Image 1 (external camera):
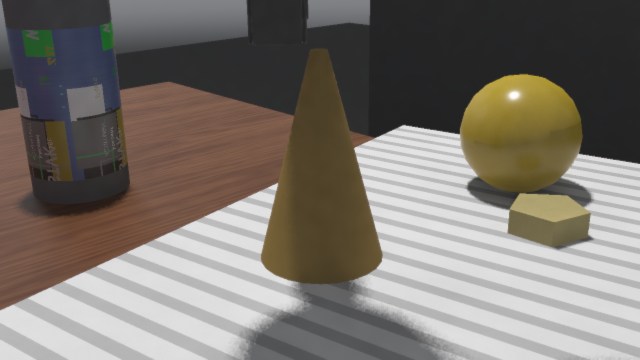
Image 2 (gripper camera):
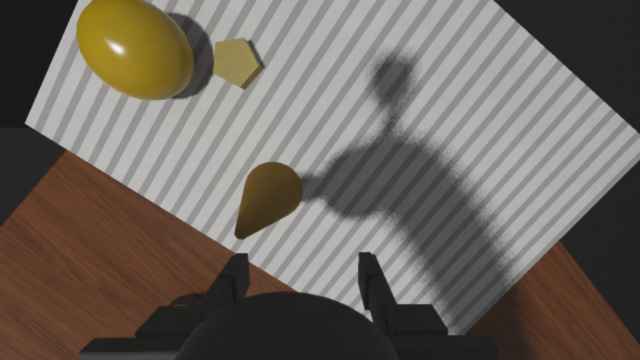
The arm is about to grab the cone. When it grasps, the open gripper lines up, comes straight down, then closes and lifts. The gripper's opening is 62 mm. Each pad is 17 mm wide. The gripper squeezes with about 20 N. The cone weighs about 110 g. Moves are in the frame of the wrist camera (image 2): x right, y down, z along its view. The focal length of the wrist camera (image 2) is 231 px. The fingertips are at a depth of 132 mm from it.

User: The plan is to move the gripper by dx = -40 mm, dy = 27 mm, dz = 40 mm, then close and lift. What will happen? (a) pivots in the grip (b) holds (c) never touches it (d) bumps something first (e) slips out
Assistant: c

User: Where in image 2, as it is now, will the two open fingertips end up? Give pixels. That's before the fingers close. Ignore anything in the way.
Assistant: (212, 285) and (295, 284)

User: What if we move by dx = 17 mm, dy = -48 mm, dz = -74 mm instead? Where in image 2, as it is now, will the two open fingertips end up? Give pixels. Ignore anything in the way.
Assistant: (227, 189) and (474, 187)

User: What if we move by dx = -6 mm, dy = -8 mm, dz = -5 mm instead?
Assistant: (235, 257) and (347, 256)
